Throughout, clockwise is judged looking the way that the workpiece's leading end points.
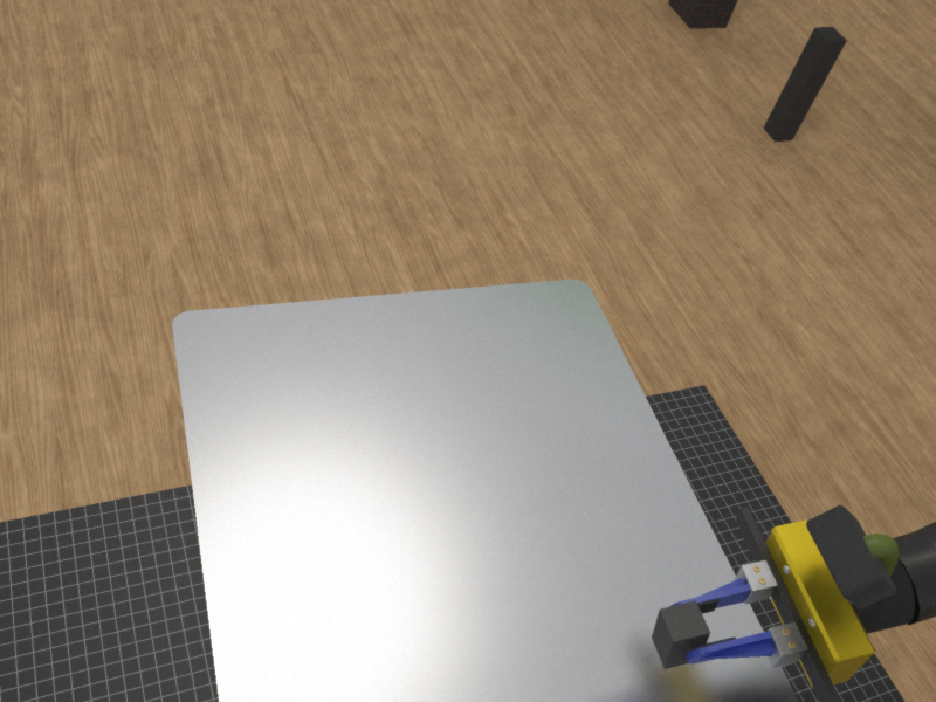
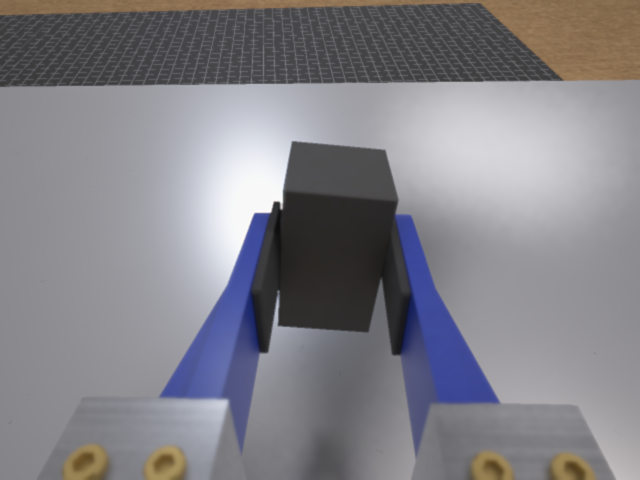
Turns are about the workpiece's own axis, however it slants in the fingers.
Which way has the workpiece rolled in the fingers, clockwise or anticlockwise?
clockwise
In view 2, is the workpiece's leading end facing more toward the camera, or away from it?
away
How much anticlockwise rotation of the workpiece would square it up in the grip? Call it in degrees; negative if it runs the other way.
+5
